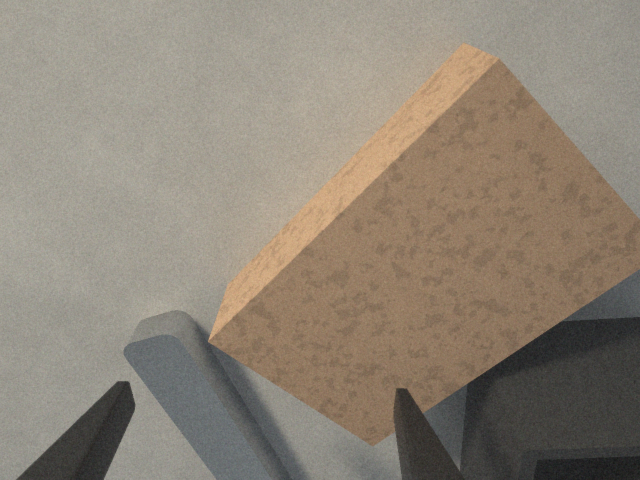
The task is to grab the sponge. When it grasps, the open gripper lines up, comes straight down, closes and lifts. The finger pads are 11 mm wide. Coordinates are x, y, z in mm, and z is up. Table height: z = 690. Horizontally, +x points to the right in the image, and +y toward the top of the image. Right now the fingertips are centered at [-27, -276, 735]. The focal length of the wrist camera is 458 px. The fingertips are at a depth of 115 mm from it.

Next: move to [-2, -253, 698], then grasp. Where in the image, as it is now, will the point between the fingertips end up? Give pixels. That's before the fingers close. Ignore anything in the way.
[360, 244]

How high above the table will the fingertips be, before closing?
8 mm

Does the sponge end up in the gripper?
No

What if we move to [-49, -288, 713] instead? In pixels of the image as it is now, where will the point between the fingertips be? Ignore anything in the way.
[203, 366]

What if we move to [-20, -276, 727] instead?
[295, 372]

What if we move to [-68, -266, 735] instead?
[91, 363]

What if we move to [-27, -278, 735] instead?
[263, 401]

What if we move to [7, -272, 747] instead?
[408, 426]

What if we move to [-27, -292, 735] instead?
[266, 438]
